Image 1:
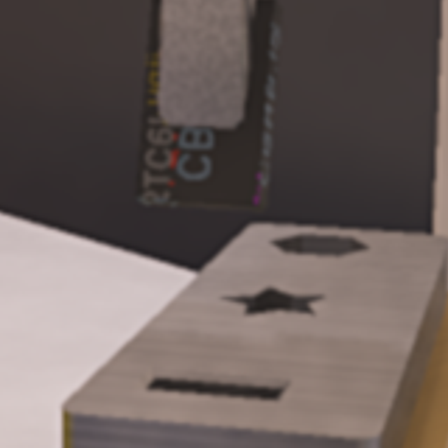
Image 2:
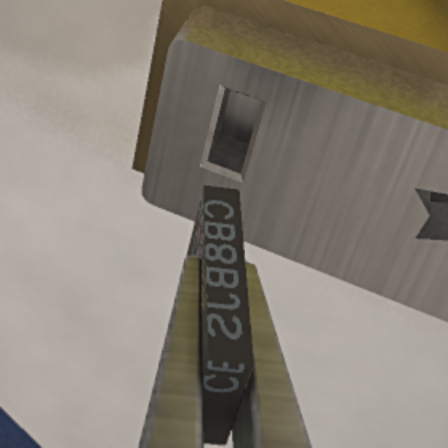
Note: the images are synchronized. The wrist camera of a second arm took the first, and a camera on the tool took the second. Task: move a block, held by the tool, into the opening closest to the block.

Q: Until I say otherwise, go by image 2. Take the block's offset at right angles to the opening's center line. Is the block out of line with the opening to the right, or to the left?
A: right

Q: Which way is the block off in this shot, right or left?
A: It's off to the right.

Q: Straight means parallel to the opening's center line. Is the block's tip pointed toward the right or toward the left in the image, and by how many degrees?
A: Toward the left, 19°

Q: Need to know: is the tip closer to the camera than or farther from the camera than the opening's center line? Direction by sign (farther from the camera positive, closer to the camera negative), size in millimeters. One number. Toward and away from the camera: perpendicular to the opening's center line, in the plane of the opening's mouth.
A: -3.1
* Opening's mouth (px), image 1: [212, 384]
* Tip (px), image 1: [201, 205]
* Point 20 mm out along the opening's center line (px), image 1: [213, 256]
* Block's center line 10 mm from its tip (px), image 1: [206, 139]
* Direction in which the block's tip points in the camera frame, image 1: [-0.08, 1.00, -0.04]
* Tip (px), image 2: [211, 224]
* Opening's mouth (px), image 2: [231, 135]
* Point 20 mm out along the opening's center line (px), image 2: [203, 201]
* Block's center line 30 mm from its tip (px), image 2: [217, 396]
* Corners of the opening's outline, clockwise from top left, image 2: [223, 91], [259, 103], [239, 177], [205, 164]
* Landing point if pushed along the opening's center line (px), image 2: [249, 130]
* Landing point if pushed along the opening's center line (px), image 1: [200, 375]

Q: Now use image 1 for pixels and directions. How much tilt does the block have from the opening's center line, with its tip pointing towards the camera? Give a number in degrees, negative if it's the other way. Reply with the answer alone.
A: 18

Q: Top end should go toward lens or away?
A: toward
